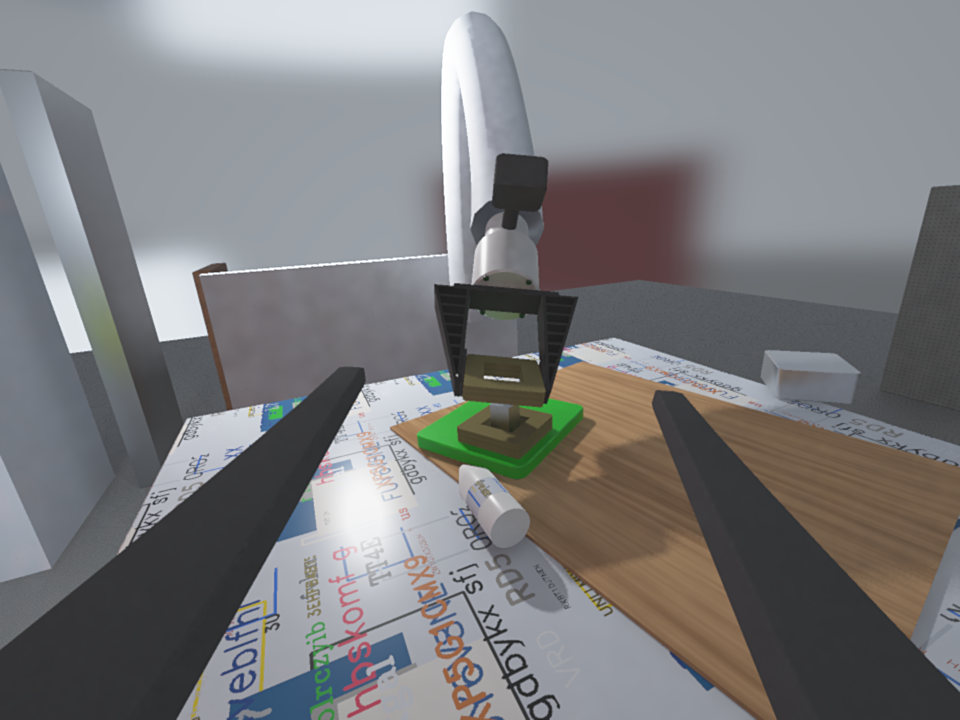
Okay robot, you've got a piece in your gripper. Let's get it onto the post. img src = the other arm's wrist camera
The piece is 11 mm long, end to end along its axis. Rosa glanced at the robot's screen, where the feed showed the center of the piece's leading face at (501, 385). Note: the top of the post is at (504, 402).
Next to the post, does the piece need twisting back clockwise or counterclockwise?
clockwise
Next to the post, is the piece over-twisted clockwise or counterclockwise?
counterclockwise
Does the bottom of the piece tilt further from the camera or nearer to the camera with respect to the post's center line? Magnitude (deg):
Further, 5 degrees
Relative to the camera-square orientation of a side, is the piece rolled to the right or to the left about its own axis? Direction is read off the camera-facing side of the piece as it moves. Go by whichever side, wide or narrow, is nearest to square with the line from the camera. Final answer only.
Right
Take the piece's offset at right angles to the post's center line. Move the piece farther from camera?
Yes
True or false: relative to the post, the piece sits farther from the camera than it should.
False
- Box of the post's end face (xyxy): [489, 396, 519, 408]
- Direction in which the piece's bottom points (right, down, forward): [-0.09, 0.91, 0.40]
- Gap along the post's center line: 15.6 mm
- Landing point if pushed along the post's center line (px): (502, 405)
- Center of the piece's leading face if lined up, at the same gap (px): (504, 382)
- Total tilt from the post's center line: 10 degrees
